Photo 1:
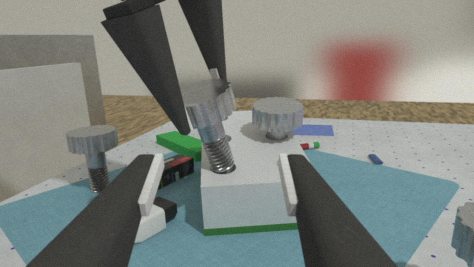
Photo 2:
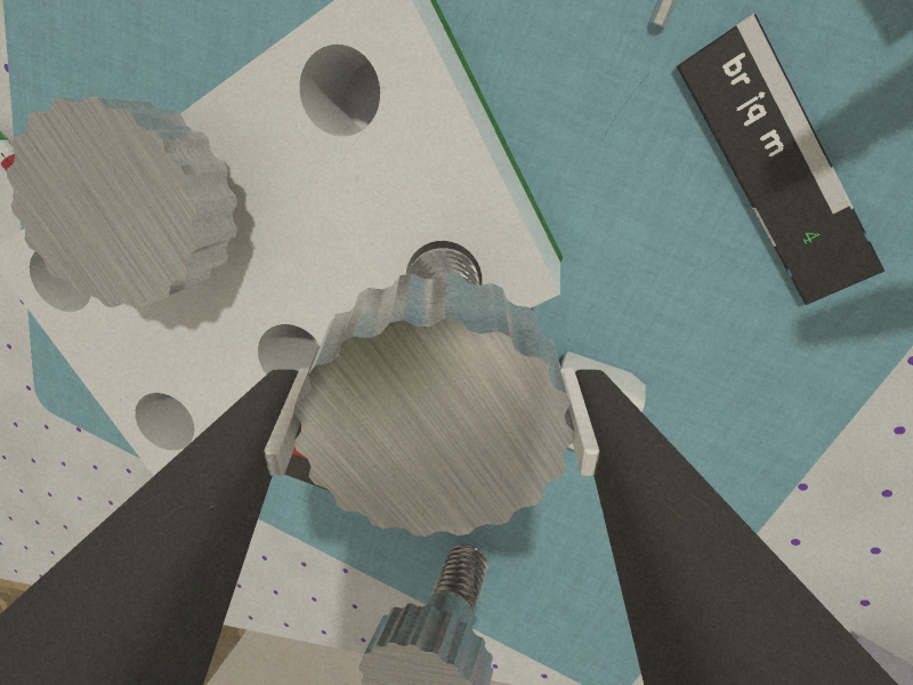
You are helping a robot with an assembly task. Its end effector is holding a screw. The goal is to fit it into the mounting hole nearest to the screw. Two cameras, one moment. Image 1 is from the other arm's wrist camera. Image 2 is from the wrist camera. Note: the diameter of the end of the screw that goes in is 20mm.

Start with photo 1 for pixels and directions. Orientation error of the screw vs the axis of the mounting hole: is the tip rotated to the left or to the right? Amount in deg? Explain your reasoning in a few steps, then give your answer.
Tip at (223, 165)
50 mm back along its center line: (204, 110)
If it were straight, that would be at (220, 106)
The difference has a component of 16.0 px to the left
At about 1.35 px/mm, that's 16.0 / 1.35 = 11.9 mm
Its rear end leans asin(11.9 / 50) = 14° that way, so its tip points to the right
So: Right, 14°
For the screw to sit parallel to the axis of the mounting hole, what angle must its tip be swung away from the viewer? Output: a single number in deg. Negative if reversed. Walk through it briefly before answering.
Tip at (223, 165)
50 mm back along its center line: (204, 110)
If it were straight, that would be at (220, 106)
The difference has a component of 1.4 px toward the viewer
At about 0.47 px/mm, that's 1.4 / 0.47 = 3.0 mm
Its rear end leans asin(3.0 / 50) = 3° that way, so its tip points away from the viewer
So: -3
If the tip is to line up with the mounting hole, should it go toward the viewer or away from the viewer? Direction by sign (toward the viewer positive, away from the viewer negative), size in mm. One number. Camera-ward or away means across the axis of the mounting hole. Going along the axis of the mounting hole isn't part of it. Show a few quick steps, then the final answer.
Photo 1: tip at (223, 165), mounting hole at (223, 167)
Photo 2: tip at (443, 280), mounting hole at (443, 279)
Let g be the gap along the axis, d the offset away from photo 1's camera, and s the offset to the right in photo 1
s ≈ 0.0 mm
In photo 1 it looks 1.8 mm out along the axis: 0.86 g + 0.51 d = 1.8
In photo 2 it looks 0.3 mm out along the axis: 0.31 g + 0.86 d - 0.4 s = 0.3
Solving: g = 2.4 mm, d = -0.5 mm
So: -0.5
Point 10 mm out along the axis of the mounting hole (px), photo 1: (222, 156)
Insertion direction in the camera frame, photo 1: [0.02, 0.91, 0.42]
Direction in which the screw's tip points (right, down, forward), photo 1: [0.26, 0.84, 0.47]
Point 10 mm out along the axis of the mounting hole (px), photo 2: (436, 288)
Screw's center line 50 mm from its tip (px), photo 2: (437, 389)
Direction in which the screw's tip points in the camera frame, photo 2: [0.00, -0.51, 0.86]
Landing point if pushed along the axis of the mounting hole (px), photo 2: (445, 278)
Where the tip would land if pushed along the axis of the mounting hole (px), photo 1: (223, 167)
